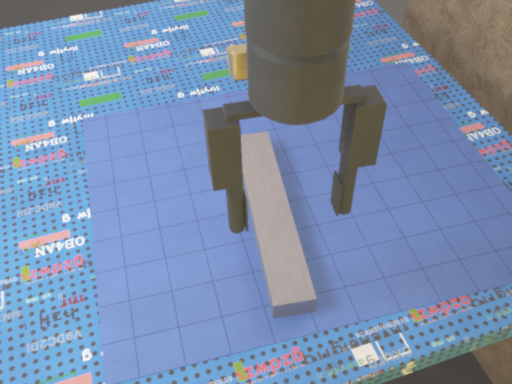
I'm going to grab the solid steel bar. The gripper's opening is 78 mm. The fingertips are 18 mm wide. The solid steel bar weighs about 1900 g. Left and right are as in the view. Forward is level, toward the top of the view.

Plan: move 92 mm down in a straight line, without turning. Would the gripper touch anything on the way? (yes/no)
no
